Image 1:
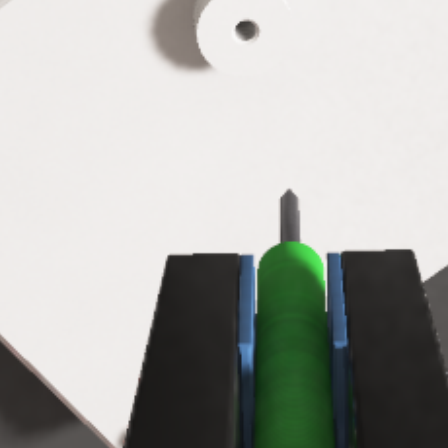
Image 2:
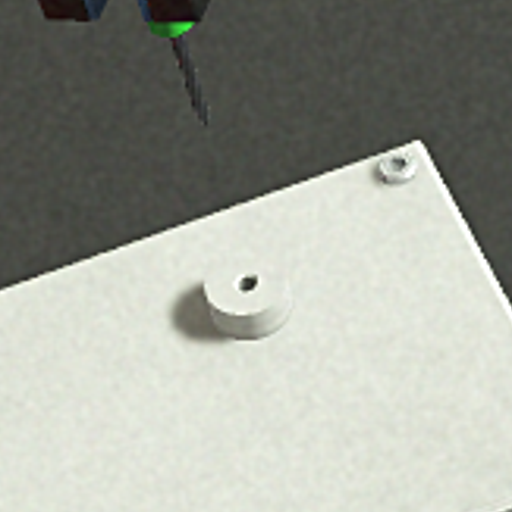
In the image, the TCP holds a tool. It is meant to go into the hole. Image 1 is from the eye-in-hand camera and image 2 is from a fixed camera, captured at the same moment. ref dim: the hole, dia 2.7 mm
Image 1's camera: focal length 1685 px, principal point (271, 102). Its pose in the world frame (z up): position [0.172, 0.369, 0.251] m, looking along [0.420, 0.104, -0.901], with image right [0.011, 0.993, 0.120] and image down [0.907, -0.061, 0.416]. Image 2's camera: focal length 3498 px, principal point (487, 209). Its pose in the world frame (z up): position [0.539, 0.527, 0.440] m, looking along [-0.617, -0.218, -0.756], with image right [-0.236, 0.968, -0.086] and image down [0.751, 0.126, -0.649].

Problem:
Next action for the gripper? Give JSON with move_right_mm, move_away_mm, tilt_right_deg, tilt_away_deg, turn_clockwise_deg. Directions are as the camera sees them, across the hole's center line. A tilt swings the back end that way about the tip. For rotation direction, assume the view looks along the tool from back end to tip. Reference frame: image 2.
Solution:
{"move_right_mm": 0.6, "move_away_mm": 2.6, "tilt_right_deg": 4, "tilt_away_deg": -7, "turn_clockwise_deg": 0}
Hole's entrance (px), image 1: (245, 31)
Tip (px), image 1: (289, 189)
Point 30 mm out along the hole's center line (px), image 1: (275, 139)
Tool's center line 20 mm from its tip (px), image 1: (290, 278)
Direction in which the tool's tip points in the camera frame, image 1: [0.00, -0.36, 0.93]
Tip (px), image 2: (206, 125)
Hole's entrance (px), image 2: (246, 282)
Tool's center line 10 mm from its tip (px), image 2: (188, 70)
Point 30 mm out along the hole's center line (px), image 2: (215, 142)
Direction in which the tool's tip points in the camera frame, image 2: [0.18, 0.71, 0.68]
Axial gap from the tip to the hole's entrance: 36.4 mm
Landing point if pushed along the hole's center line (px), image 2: (244, 297)
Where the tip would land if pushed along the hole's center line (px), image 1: (250, 51)

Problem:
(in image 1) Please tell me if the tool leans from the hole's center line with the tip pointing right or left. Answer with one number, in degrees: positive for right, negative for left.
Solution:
6

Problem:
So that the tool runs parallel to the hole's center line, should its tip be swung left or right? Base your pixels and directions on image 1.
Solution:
Left
